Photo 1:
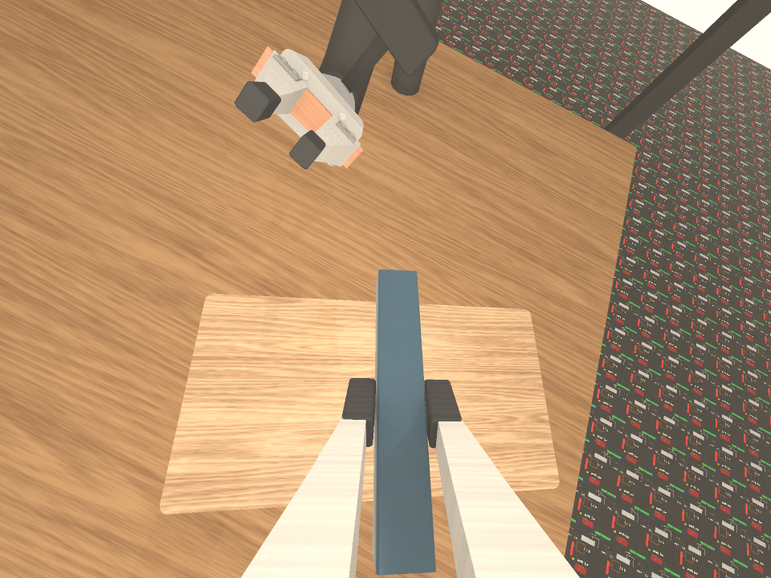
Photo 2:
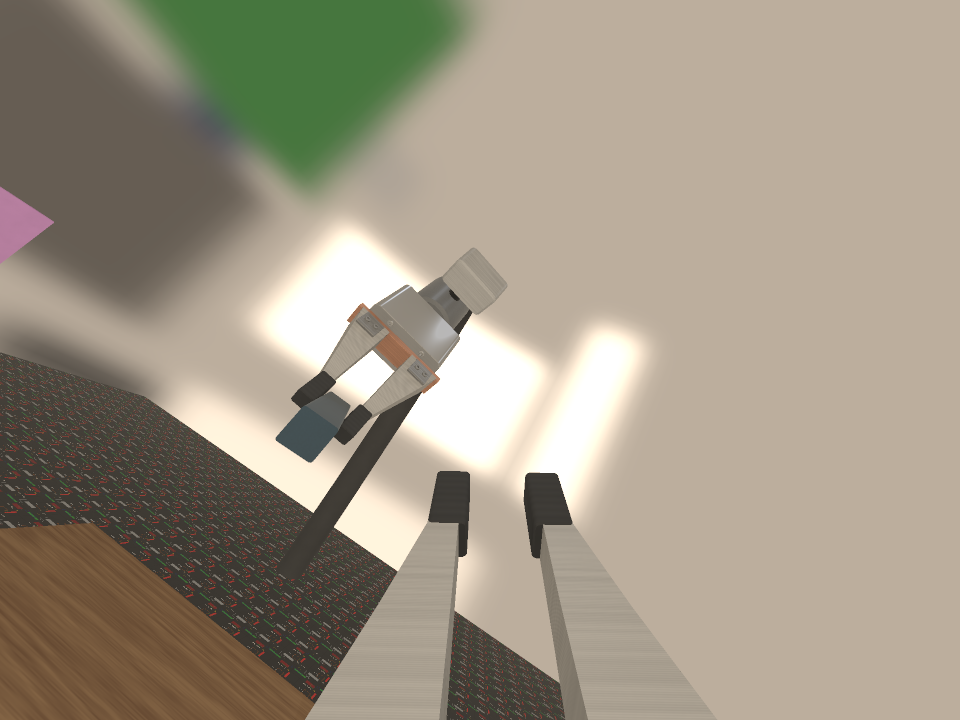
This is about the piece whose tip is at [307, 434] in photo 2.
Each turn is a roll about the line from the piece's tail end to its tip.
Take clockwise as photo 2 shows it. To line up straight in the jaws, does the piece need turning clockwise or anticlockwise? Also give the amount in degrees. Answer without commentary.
Clockwise, 5.5 deg
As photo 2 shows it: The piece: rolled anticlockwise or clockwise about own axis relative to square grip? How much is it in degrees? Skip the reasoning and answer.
Anticlockwise, 5.5 deg
